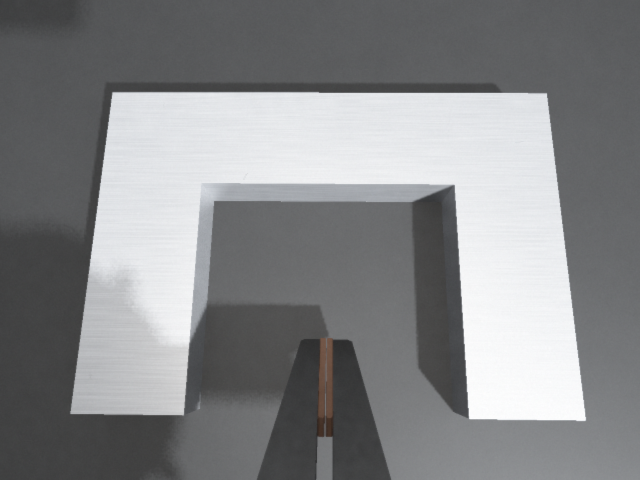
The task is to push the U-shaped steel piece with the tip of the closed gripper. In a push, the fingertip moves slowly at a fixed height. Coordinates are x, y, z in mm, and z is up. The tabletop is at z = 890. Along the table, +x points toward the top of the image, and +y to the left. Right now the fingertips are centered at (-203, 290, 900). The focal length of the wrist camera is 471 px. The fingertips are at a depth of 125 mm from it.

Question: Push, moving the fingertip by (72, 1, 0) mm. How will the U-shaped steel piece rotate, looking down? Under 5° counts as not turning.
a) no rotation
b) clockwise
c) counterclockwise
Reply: a

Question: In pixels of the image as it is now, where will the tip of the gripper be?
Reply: (322, 103)

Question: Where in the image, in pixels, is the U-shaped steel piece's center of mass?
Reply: (327, 218)
